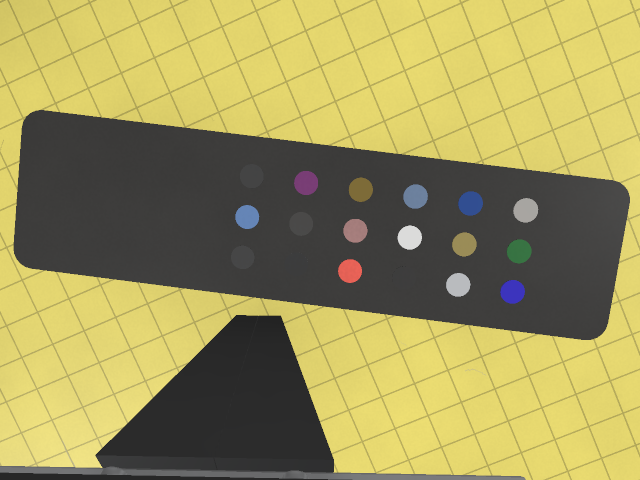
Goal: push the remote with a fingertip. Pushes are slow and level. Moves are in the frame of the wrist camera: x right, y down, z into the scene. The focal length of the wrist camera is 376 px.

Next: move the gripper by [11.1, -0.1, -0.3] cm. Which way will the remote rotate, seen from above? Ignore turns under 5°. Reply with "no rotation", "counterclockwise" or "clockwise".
no rotation

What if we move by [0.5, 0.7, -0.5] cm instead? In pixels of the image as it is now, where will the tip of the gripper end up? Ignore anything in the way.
[272, 349]

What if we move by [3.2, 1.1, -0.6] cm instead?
[357, 363]

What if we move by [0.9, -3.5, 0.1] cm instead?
[288, 222]
